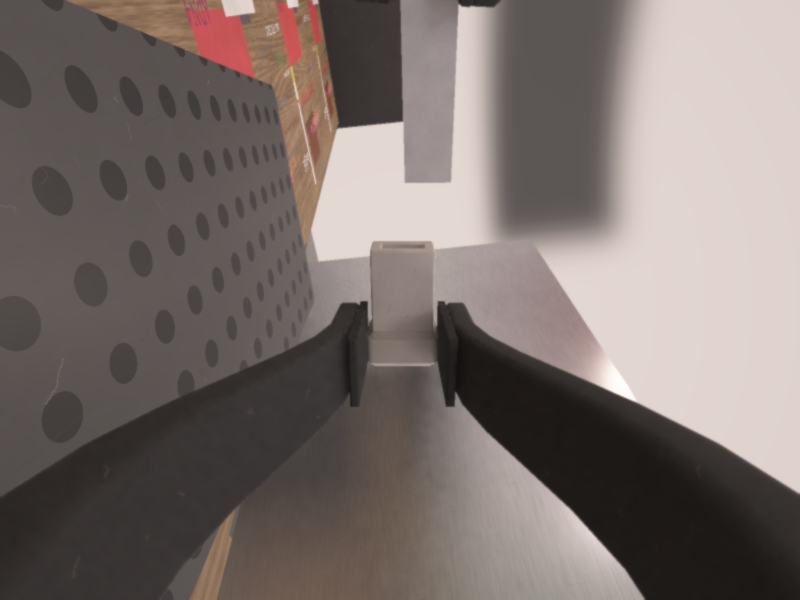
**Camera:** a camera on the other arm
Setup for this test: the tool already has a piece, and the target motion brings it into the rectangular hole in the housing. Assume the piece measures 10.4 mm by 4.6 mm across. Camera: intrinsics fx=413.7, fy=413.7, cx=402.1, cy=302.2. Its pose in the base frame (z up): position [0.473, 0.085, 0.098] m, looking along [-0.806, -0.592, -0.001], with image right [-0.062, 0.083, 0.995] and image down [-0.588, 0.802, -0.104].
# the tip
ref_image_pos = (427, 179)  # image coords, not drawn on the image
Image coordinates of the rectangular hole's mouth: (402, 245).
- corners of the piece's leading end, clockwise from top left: (405, 176), (450, 176), (451, 182), (404, 183)
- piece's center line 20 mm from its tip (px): (428, 80)
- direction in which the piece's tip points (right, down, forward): [0.03, 0.82, 0.57]
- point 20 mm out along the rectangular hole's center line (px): (402, 166)
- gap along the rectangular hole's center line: 17.7 mm
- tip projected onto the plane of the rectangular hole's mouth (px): (426, 254)

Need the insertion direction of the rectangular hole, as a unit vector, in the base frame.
[-0.85, 0.51, -0.10]

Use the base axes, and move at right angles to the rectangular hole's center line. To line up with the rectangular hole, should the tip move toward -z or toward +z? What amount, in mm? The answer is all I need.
5.4 mm -z

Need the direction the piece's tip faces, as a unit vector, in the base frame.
[-0.94, 0.32, -0.06]

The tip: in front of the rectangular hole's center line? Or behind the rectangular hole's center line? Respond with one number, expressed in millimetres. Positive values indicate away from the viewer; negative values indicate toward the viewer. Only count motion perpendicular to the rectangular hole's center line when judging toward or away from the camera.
-8.6

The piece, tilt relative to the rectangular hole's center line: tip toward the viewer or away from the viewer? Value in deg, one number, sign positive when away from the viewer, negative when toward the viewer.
12.3

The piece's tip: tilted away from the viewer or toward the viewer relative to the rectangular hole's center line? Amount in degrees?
12.3 deg away

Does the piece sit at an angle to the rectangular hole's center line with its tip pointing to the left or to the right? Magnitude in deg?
1.1 deg right

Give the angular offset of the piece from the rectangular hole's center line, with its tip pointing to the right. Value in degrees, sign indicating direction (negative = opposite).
1.1
